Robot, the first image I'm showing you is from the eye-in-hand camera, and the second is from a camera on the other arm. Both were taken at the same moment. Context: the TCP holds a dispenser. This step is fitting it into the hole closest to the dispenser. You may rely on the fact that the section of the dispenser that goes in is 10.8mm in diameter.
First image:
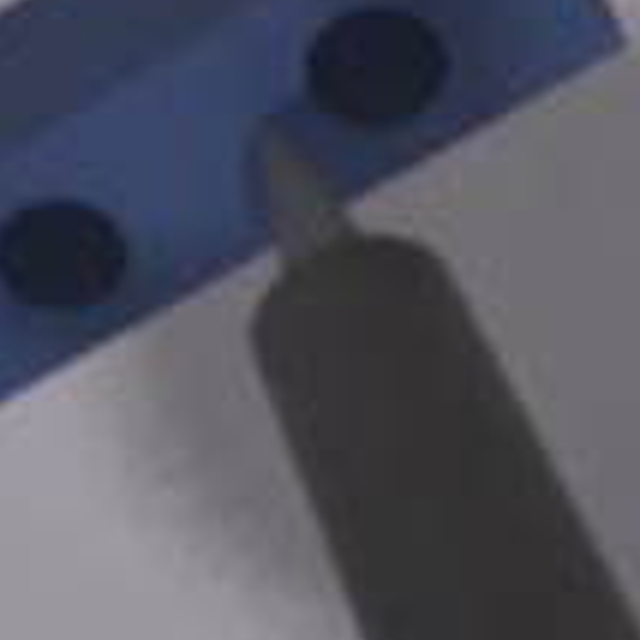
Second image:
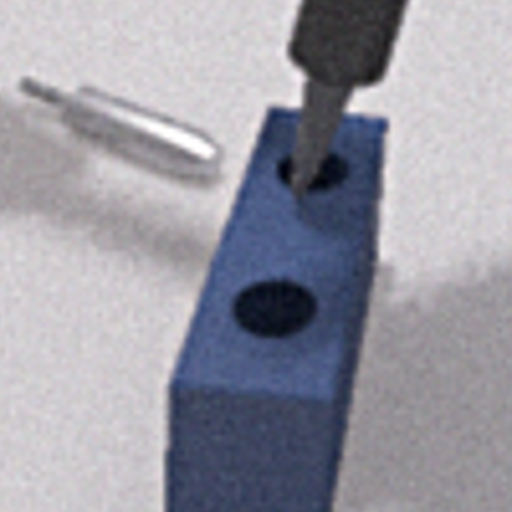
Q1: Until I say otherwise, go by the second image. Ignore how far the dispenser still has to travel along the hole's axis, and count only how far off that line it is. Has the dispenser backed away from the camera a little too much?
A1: No
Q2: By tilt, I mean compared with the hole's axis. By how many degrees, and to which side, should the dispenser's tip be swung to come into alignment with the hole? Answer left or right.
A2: 12 degrees, right
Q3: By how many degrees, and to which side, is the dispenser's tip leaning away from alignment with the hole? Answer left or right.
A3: 12 degrees, left
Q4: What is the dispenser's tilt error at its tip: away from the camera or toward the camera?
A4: The tip is off by 7° toward the camera.
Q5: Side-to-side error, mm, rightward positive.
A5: -2.7 mm
